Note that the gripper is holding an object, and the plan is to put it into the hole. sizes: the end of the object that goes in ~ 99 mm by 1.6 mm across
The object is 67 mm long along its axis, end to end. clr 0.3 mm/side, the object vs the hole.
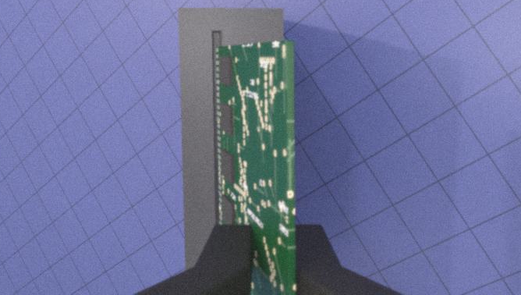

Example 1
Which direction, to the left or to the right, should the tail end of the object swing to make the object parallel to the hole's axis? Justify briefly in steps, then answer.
Leading end at (221, 199)
50 mm back along its center line: (266, 254)
If it were straight, that would be at (229, 266)
The difference has a component of 38.7 px to the right
At about 4.29 px/mm, that's 38.7 / 4.29 = 9.0 mm
Its tail end leans asin(9.0 / 50) = 10° that way, so its leading end points to the left
Answer: Left
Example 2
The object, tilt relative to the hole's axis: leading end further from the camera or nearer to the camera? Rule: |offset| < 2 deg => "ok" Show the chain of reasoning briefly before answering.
Leading end at (221, 199)
50 mm back along its center line: (266, 254)
If it were straight, that would be at (229, 266)
The difference has a component of 4.3 px nearer to the camera
At about 4.03 px/mm, that's 4.3 / 4.03 = 1.1 mm
Its tail end leans asin(1.1 / 50) = 1° that way, so its leading end points further from the camera
Answer: ok
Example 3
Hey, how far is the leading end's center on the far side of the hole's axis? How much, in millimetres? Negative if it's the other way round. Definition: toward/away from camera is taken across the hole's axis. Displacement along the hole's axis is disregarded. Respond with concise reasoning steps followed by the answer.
Leading end at (221, 199), hole at (219, 171)
Gap along the axis ≈ 19.0 mm
Pushed straight in, it lands at (219, 182)
Its miss has a component of 11.0 px further from the camera
Scale that way ≈ 2.67 px/mm
Offset = 11.0 / 2.67 = 4.1 mm
Answer: 4.1
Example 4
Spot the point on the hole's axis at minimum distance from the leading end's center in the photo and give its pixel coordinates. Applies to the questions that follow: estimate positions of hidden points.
(221, 186)
